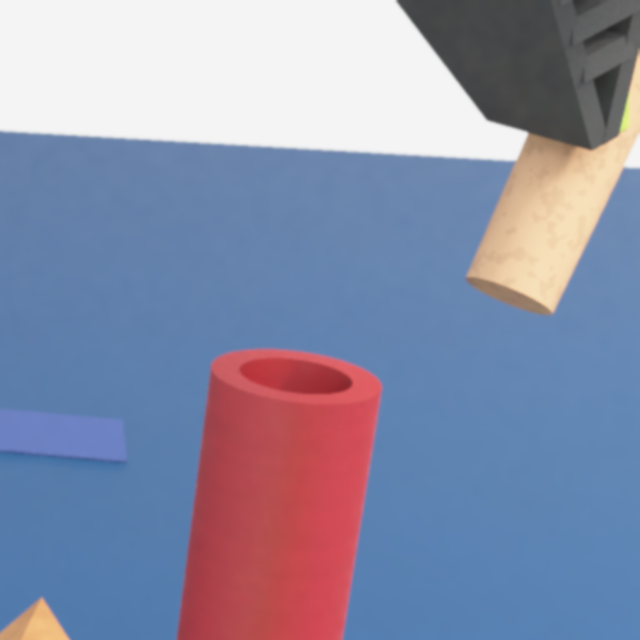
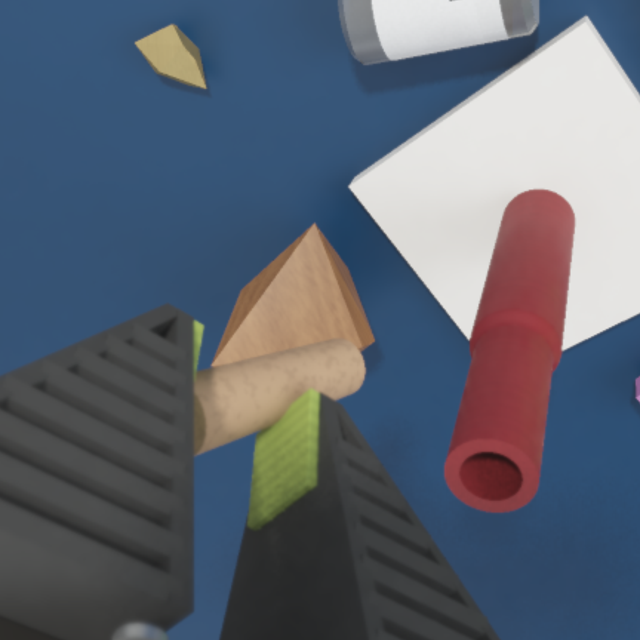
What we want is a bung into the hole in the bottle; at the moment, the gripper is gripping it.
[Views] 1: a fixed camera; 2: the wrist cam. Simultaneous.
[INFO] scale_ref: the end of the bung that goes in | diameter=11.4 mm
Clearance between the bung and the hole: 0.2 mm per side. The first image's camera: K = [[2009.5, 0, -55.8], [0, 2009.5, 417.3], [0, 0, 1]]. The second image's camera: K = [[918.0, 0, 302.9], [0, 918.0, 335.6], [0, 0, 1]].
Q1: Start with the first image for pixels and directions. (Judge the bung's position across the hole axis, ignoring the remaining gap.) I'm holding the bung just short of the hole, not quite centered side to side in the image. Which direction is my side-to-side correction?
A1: Leftward.
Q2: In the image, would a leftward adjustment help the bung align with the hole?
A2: Yes
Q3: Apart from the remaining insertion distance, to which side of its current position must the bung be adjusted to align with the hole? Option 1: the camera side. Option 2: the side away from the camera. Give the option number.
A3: 1
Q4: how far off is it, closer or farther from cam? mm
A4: farther, 29.5 mm
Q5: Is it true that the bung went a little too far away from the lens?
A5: Yes
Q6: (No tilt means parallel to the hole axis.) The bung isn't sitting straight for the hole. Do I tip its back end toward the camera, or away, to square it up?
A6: Toward
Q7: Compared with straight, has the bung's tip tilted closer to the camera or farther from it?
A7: Closer to the camera.
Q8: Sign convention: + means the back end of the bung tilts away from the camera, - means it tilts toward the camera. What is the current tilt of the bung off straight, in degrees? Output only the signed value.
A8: +24
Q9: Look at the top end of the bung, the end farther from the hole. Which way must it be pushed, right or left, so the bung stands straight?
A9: Left
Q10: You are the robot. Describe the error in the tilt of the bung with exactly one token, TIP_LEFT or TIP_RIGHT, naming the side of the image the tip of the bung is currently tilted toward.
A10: TIP_LEFT
